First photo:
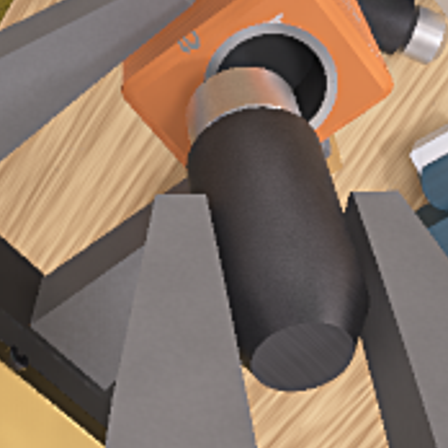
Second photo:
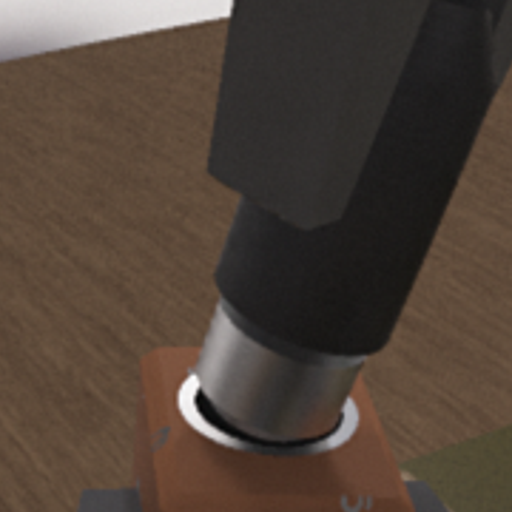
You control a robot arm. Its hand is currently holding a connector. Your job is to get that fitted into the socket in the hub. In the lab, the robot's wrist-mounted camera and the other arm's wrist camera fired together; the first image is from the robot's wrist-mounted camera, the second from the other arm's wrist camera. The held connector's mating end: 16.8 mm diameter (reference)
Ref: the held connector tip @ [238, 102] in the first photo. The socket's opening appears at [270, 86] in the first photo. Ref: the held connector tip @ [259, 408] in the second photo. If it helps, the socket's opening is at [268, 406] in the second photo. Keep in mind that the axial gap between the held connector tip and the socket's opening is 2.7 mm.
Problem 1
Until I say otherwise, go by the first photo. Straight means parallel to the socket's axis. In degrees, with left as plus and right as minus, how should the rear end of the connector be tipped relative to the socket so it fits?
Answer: +3°
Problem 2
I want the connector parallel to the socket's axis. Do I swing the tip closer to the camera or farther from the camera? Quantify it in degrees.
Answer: Farther, 13 deg
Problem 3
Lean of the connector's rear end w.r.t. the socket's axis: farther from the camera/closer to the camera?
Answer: Farther
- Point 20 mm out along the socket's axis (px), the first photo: [285, 147]
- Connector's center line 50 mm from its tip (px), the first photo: [302, 355]
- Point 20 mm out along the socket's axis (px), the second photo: [288, 247]
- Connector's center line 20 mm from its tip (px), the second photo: [322, 253]
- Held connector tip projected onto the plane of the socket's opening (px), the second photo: [257, 429]
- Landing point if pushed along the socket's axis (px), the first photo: [237, 94]
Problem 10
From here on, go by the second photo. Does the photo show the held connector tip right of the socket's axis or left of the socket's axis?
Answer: Left
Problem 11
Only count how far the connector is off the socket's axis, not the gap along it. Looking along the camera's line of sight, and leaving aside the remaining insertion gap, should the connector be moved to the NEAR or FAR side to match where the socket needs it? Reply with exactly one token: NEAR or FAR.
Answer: FAR
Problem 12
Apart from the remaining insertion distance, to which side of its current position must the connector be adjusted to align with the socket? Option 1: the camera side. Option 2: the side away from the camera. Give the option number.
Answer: 2
